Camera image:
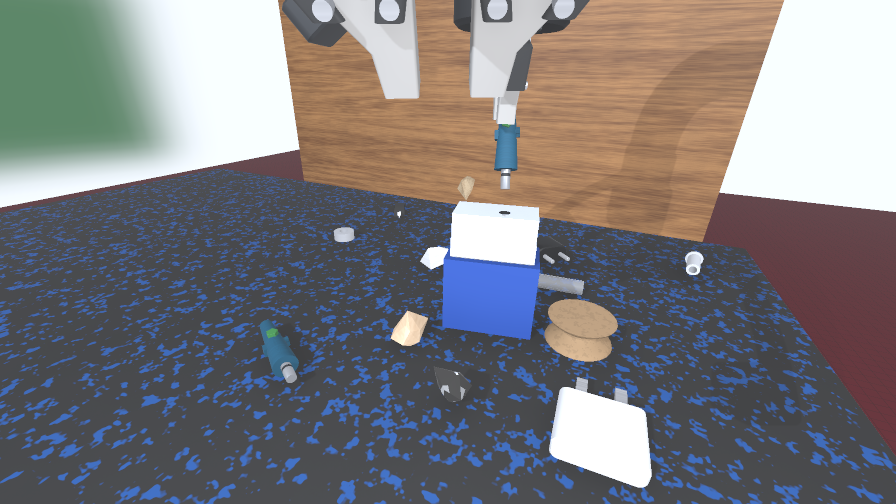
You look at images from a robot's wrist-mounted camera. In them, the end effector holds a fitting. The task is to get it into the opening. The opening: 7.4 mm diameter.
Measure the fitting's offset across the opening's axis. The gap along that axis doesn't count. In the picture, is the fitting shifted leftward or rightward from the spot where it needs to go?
It's shifted leftward.
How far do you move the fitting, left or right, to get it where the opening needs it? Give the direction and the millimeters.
1.2 mm right
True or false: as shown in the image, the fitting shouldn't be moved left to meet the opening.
True
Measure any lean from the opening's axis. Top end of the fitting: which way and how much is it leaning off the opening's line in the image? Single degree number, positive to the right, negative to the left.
-3°
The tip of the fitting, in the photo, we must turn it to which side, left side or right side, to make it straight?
left
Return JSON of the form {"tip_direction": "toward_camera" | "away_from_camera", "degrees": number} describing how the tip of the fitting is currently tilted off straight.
{"tip_direction": "toward_camera", "degrees": 20}
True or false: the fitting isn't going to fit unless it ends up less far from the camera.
True
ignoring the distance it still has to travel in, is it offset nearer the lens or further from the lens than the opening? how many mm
further from the lens, 3.8 mm
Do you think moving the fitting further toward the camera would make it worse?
No
